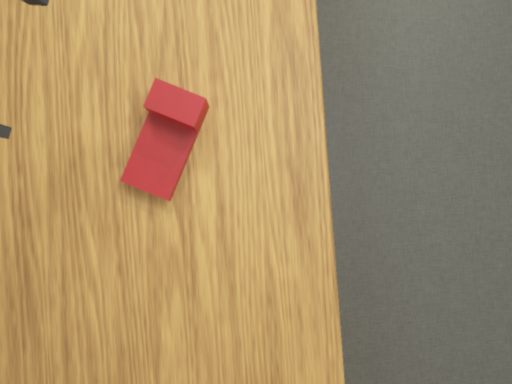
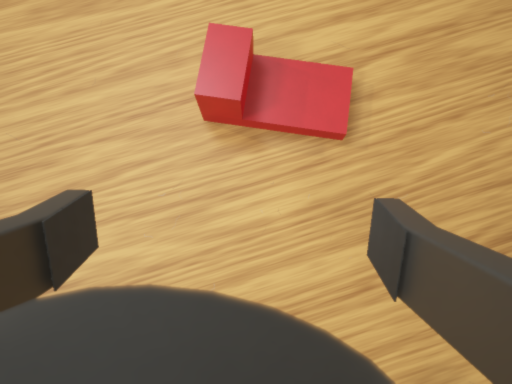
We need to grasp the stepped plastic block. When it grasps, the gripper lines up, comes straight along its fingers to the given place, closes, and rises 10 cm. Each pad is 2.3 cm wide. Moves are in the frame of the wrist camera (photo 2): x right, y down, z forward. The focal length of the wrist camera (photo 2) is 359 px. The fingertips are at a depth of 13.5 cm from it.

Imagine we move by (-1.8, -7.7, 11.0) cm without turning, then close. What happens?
It's held firmly, and lifts cleanly.

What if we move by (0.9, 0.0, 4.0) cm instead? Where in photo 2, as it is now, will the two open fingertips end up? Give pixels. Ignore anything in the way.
(151, 212) and (362, 218)

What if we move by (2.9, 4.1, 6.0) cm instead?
(199, 285) and (389, 291)

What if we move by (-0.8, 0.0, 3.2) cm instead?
(108, 213) and (330, 220)

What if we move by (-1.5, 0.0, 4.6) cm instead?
(107, 212) and (311, 218)

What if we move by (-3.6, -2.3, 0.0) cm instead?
(0, 157) and (273, 164)

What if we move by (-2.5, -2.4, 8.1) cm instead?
(113, 168) and (284, 173)

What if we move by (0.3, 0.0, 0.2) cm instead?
(105, 218) and (376, 226)
